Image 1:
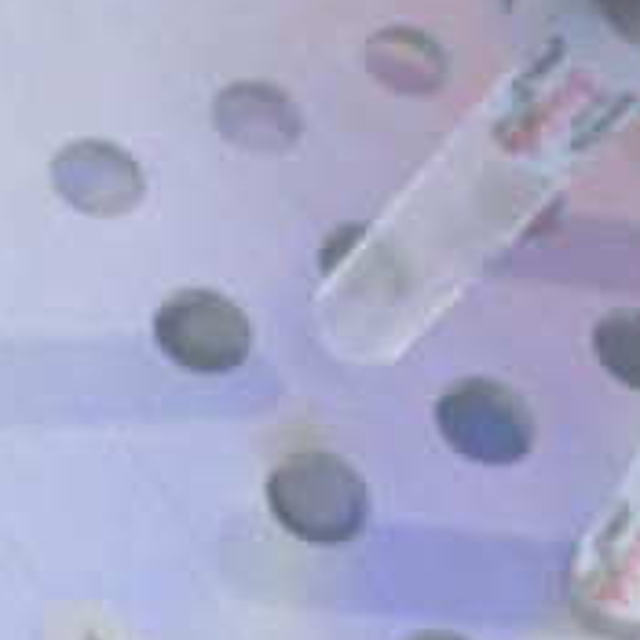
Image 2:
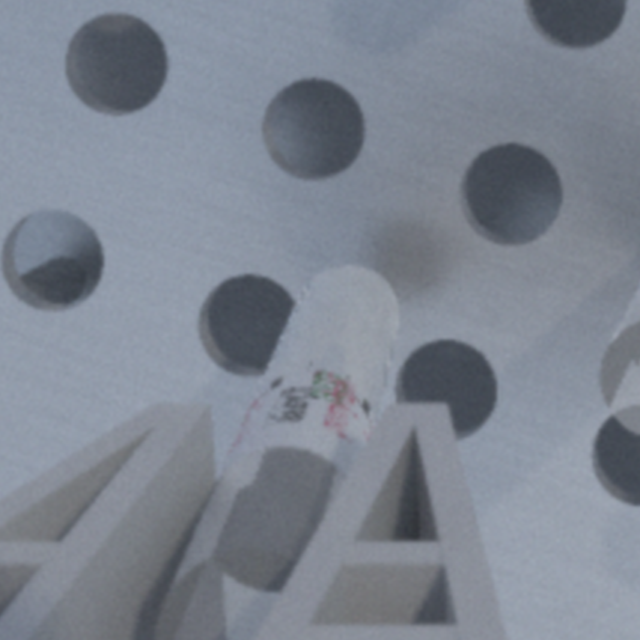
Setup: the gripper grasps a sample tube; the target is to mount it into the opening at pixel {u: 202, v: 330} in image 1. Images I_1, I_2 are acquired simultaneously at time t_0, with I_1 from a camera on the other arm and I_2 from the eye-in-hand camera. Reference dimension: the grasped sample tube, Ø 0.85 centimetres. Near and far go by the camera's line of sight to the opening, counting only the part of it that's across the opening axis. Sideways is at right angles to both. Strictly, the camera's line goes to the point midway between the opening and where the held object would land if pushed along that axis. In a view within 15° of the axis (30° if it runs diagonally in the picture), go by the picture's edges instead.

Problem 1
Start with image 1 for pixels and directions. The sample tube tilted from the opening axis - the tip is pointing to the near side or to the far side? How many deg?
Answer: 3° to the far side

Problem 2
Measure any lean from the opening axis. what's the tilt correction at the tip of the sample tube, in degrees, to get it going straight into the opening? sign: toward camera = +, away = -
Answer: +3°

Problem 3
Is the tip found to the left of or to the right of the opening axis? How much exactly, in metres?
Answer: 0.012 m right

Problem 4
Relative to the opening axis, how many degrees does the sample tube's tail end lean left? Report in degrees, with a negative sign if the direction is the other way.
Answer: -10

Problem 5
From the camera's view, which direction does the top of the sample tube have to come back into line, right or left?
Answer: Left

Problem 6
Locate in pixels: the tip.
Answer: (355, 324)

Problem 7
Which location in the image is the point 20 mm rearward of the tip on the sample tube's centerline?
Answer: (457, 214)

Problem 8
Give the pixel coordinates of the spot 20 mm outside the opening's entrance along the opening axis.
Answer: (254, 196)

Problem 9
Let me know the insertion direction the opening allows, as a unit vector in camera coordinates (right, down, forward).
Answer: [-0.13, 0.68, 0.72]

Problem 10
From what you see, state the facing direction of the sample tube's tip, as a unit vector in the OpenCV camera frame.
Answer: [-0.27, 0.56, 0.78]

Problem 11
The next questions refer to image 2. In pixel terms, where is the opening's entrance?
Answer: (249, 325)

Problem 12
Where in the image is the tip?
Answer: (347, 313)

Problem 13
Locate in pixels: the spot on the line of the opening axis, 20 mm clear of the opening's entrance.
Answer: (169, 389)

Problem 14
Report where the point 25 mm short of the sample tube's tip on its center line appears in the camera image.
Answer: (320, 396)

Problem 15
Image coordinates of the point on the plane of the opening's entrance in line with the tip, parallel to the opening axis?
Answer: (377, 285)

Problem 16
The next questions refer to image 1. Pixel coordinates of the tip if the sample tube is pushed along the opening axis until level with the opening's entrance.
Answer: (326, 388)
